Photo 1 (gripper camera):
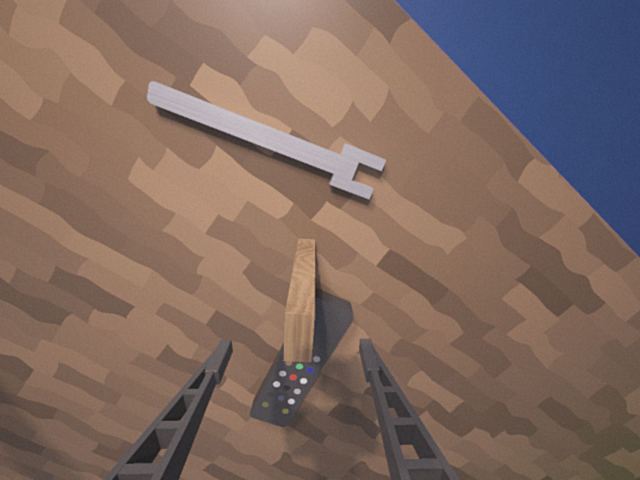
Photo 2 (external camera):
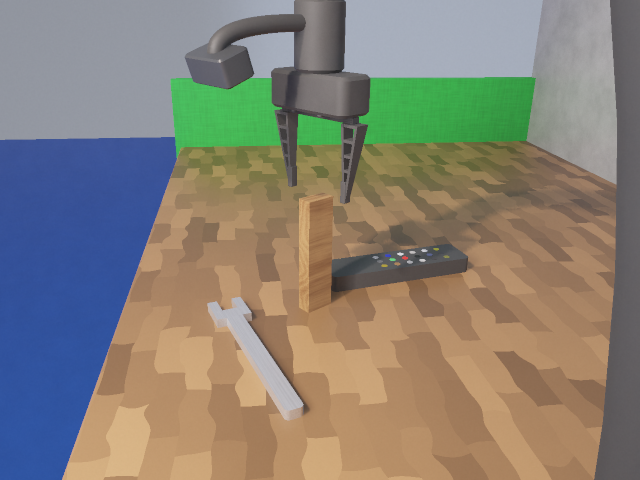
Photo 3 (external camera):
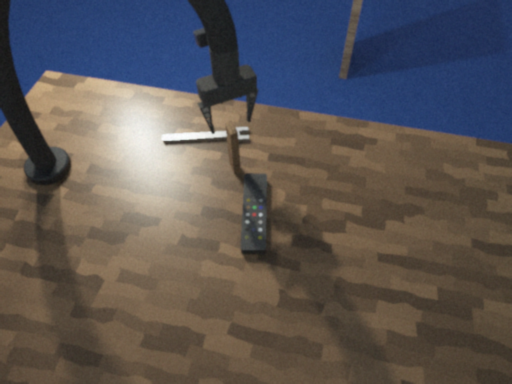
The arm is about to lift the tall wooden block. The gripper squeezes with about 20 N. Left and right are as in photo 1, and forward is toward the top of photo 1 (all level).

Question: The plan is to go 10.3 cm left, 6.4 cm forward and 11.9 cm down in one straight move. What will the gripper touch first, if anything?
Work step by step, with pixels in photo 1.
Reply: Path of the gripper's tip: (296, 344) to (183, 187)
Height above the table: 12.2 cm to 0.3 cm
After 3.9 cm, a finger hits the tall wooden block at (314, 291).
Answer: The tall wooden block
